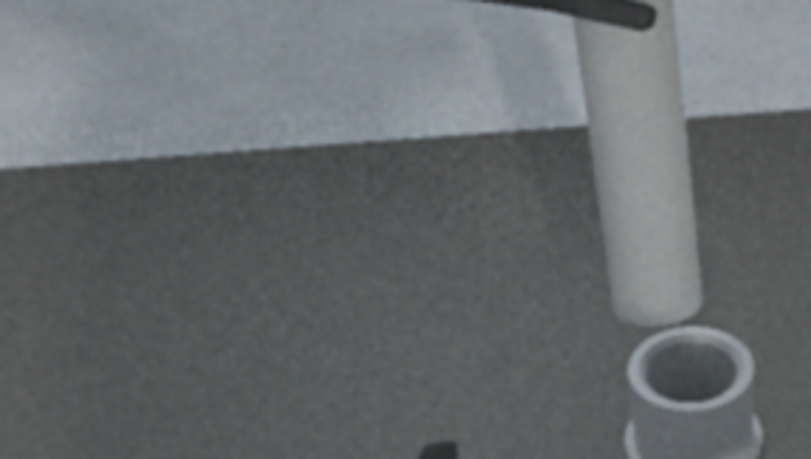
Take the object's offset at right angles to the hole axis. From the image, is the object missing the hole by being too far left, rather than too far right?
Yes
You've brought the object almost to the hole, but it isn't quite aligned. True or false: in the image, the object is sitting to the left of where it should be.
True
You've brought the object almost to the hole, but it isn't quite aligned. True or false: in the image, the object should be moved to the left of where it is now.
False
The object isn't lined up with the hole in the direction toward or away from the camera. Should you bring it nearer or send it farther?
Farther
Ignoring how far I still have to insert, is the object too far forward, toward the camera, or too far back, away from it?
It's too far forward.
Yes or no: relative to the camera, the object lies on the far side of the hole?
No
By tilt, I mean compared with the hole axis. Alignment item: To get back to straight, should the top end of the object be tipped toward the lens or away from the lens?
The top end should be tipped 11° toward the lens.
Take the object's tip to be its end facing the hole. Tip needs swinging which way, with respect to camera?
Away from the camera.
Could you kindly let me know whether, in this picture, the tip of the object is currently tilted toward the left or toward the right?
The tip is tilted toward the right.
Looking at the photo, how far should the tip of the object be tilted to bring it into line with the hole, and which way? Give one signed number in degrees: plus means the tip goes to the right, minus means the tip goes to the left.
-3°
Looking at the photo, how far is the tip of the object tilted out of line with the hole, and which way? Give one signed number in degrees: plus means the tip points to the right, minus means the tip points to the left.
3°
